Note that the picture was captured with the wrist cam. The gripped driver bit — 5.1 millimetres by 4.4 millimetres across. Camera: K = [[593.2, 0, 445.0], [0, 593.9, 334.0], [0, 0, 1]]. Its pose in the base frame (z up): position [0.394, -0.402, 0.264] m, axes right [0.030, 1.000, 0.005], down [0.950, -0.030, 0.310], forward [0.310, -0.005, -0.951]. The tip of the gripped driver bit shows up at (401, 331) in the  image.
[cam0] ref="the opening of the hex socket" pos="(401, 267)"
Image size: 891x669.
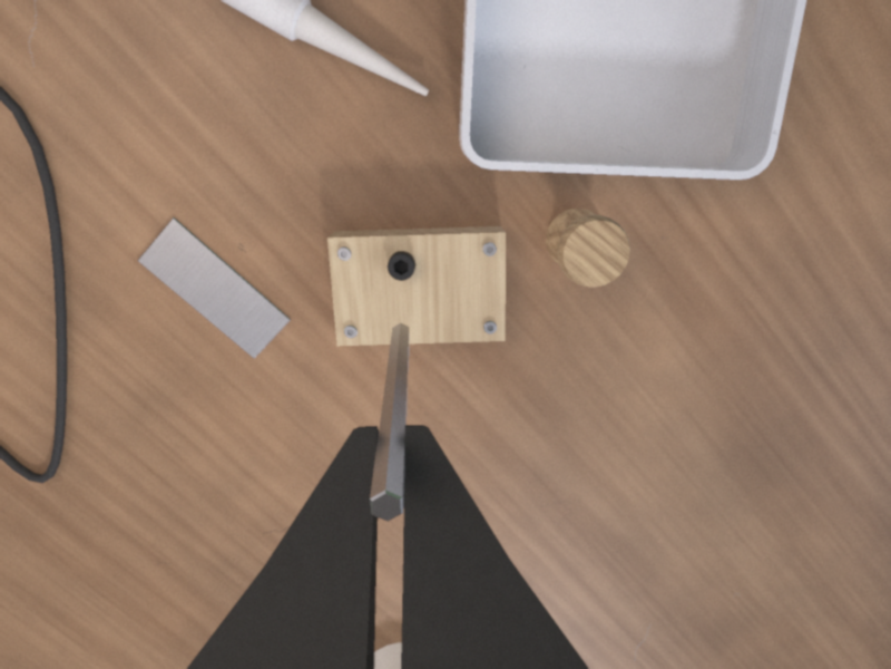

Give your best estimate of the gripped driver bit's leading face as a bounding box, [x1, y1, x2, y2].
[392, 322, 409, 340]
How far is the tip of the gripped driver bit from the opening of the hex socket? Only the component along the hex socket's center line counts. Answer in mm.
Can't tell exactly from nearly end-on: probably 38 to 60 mm. A side view would settle it.
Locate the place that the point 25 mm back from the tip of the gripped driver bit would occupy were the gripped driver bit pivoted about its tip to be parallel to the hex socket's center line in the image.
(393, 366)
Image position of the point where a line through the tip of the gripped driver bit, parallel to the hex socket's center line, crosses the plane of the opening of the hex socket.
(410, 287)
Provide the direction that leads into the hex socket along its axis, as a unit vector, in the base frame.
[0.00, 0.00, -1.00]
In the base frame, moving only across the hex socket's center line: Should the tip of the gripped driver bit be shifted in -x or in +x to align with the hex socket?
-x
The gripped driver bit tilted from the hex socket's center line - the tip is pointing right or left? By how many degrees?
2 degrees left
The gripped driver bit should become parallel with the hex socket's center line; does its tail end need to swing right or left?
left
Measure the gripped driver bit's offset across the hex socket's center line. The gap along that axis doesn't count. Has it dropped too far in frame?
Yes
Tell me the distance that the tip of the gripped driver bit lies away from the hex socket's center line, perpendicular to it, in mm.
7.6
